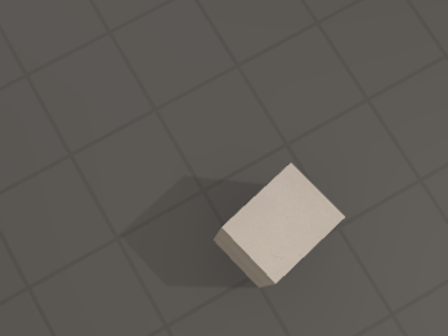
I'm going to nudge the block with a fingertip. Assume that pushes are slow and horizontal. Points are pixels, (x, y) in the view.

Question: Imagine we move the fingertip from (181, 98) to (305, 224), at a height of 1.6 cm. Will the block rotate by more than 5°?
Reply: Yes
